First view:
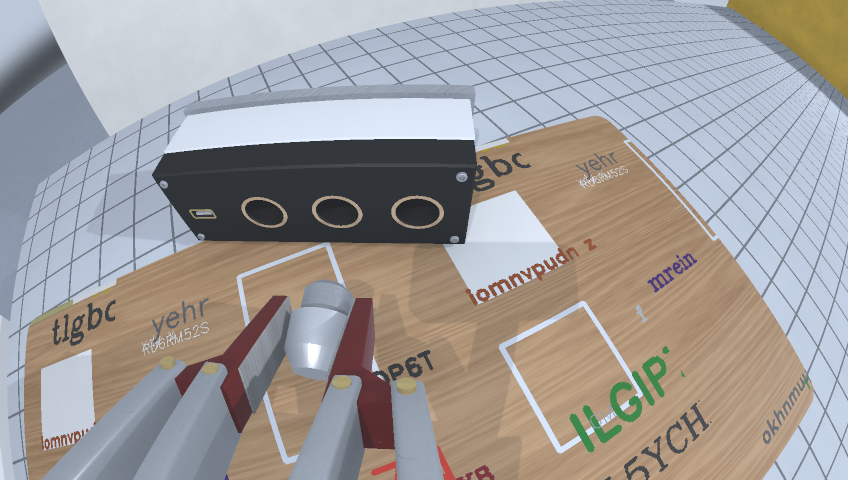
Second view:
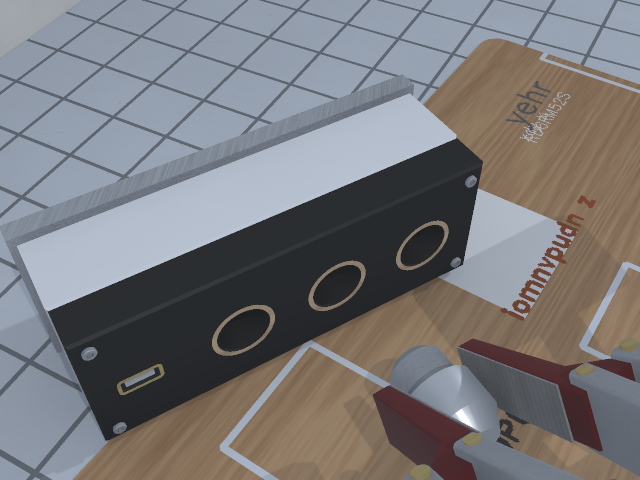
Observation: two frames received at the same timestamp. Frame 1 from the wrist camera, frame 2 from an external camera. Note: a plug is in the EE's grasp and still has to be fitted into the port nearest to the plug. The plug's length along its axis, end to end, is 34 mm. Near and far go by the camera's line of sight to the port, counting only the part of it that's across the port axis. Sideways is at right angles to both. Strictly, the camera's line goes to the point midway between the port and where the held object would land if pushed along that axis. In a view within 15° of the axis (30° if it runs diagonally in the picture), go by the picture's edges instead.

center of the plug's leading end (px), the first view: (329, 288)
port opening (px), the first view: (337, 212)
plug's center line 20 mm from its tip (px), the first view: (321, 336)
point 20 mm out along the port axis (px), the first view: (329, 250)
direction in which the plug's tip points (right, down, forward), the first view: [0.04, -0.81, 0.59]
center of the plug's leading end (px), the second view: (410, 360)
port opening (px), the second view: (337, 286)
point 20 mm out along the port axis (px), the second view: (369, 327)
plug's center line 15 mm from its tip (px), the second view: (438, 396)
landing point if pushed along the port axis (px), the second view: (345, 279)
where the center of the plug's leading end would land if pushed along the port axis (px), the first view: (343, 210)
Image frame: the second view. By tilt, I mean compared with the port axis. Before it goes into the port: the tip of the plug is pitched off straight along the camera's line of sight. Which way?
Away from the lens
